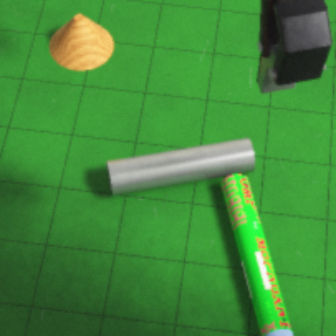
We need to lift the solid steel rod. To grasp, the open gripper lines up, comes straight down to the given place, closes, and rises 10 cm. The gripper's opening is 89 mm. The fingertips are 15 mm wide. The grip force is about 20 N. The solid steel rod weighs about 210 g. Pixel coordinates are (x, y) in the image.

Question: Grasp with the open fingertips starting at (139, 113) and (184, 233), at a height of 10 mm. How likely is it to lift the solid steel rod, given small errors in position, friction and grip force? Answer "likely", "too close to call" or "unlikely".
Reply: likely
